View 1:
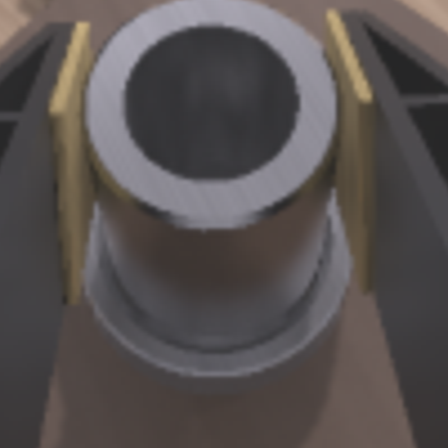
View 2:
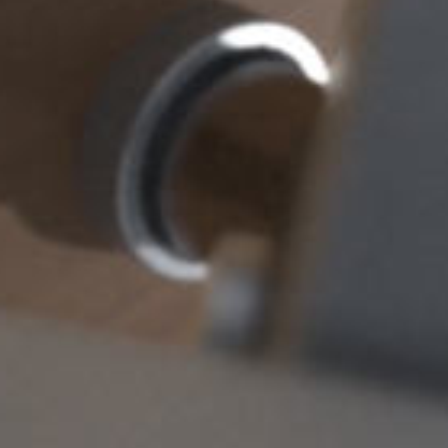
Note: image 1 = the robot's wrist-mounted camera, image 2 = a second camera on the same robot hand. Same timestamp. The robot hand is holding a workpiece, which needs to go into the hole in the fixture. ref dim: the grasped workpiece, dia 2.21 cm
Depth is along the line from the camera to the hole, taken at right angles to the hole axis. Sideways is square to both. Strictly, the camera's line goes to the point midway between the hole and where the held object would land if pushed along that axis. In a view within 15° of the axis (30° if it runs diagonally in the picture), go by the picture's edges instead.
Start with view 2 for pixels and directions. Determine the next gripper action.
It's lined up and straight, so guide it straight in.
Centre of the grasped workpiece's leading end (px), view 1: x=215, y=227
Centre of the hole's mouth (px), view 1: x=214, y=233
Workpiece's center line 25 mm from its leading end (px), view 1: x=211, y=114
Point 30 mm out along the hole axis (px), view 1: x=208, y=97
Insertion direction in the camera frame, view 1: [0.04, 0.57, 0.82]
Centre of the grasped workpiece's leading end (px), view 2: x=244, y=161
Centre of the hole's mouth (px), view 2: x=233, y=154
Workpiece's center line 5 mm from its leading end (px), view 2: x=278, y=180
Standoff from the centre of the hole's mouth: 1.7 mm
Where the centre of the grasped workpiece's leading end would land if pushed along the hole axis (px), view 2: x=233, y=155
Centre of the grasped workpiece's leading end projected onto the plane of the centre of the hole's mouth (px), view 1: x=215, y=233
